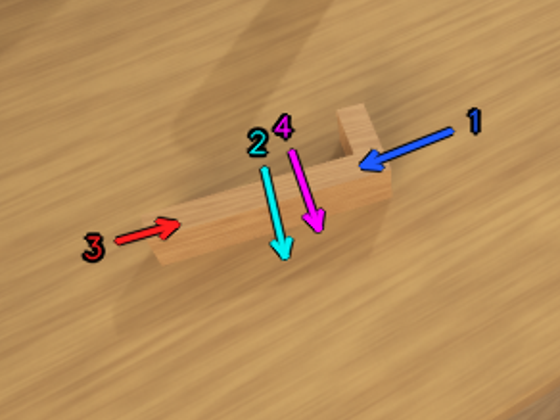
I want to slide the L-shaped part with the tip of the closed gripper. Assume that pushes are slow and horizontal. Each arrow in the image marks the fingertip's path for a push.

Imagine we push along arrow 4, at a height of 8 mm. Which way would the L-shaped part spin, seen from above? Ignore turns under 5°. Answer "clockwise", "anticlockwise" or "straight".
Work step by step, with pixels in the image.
The push goes from (292, 152) to (318, 228).
In the image, it goes mostly down.
The center of mass is at (291, 192). Projected to the push's height, it's at (292, 198).
The push's line passes right of the center of mass.
Pushing down, right of the center of mass, turns it clockwise.
Answer: clockwise
